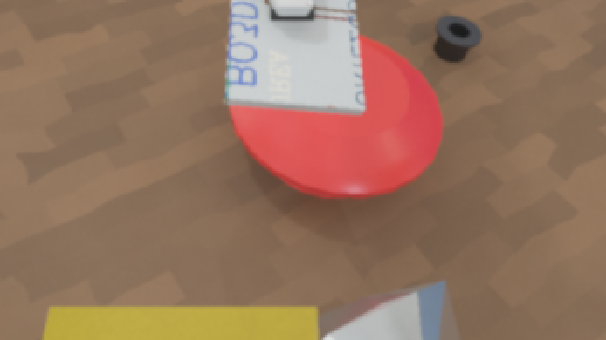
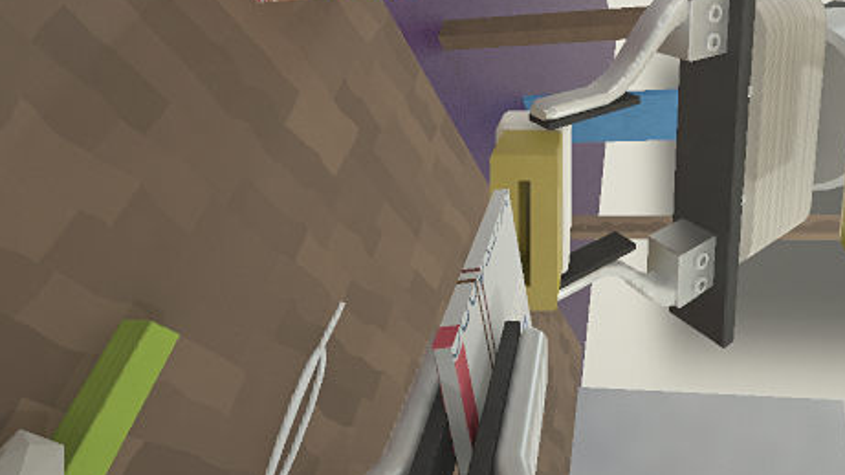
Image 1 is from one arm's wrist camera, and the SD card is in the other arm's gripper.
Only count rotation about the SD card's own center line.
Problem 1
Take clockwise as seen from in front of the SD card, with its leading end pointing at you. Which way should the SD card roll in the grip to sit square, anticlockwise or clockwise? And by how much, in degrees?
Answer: 9 degrees anticlockwise

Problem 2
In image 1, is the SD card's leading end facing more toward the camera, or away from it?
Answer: toward
